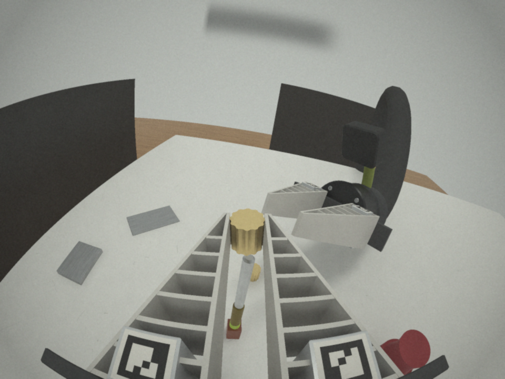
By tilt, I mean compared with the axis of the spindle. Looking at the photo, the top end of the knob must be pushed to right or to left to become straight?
right
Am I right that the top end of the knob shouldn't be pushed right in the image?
No
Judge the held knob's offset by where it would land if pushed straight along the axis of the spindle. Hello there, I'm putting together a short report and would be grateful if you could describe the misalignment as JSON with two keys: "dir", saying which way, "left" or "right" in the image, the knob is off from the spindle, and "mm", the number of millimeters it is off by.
{"dir": "left", "mm": 2.7}
